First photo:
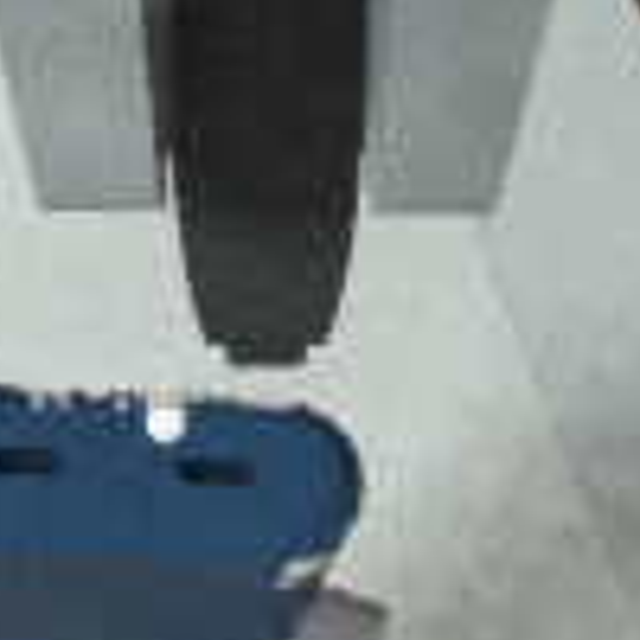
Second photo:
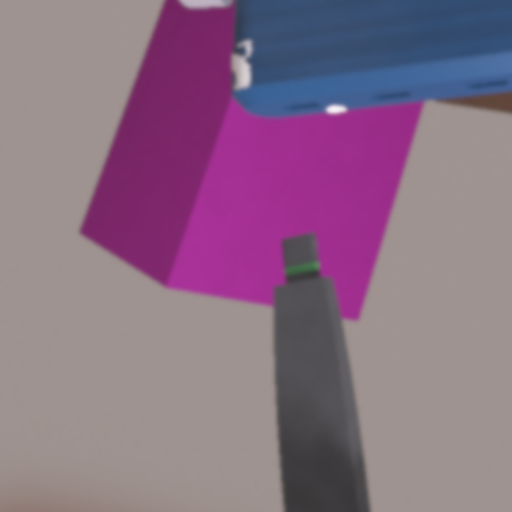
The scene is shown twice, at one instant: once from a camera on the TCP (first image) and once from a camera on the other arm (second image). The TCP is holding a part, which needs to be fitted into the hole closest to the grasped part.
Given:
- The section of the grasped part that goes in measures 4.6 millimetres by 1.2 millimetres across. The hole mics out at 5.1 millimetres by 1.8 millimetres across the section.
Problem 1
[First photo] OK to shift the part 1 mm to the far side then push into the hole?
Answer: No. That move goes the wrong way. Swing the part's rear end 7° right and 3° to the far side, pivoting on its tip. Shift the part 1 mm to the near side. Then push it straight in.
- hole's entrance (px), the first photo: (219, 471)
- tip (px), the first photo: (265, 359)
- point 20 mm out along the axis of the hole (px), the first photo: (261, 354)
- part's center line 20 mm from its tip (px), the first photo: (266, 212)
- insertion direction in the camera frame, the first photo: [-0.13, 0.36, 0.93]
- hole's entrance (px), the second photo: (301, 106)
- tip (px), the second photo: (298, 236)
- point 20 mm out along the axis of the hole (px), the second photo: (299, 267)
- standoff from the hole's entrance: 16 mm
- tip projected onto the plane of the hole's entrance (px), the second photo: (300, 109)
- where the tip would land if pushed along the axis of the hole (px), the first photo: (231, 453)
